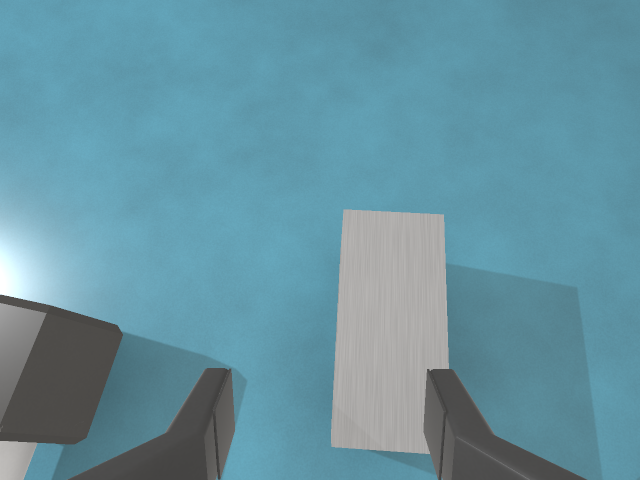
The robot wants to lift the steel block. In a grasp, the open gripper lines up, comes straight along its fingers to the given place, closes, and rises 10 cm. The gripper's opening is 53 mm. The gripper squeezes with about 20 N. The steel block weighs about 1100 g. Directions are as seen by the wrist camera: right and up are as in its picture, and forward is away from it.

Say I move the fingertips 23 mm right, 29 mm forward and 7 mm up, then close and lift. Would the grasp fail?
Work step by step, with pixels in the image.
Open fingertips: (316, 349) and (473, 350)
Their height above the table: 40 mm
Way in: clear.
The fingers overlap it by 18 mm from their tips.
Width at the pads: 35 mm
Once gripped, the pads press on it head-on.
Weight: about 1100 g
Center of mass: (383, 332)
The pads can hold that.
Answer: No.

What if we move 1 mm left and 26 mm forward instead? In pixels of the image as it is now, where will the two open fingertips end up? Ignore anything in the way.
(244, 372) and (403, 373)

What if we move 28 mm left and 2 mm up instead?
(134, 391) and (325, 392)
